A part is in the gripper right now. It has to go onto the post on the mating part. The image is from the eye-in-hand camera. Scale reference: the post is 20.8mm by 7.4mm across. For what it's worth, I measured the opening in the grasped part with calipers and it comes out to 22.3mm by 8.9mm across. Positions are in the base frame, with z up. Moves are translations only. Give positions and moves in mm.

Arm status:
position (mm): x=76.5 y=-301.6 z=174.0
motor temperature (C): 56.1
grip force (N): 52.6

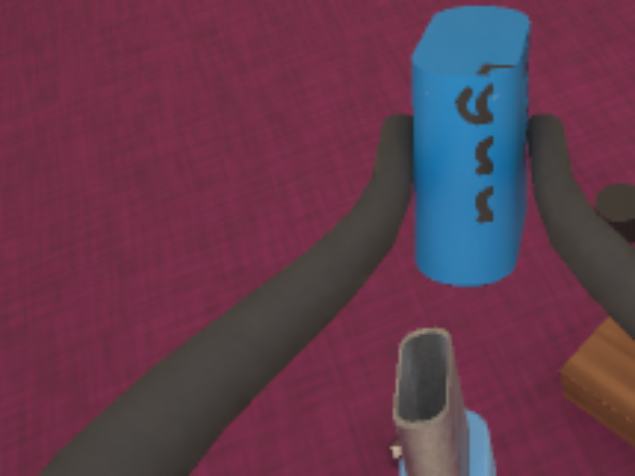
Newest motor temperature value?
56.1 C
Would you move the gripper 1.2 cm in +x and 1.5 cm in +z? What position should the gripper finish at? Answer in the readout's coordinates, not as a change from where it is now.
x=88.5 y=-301.6 z=189.0
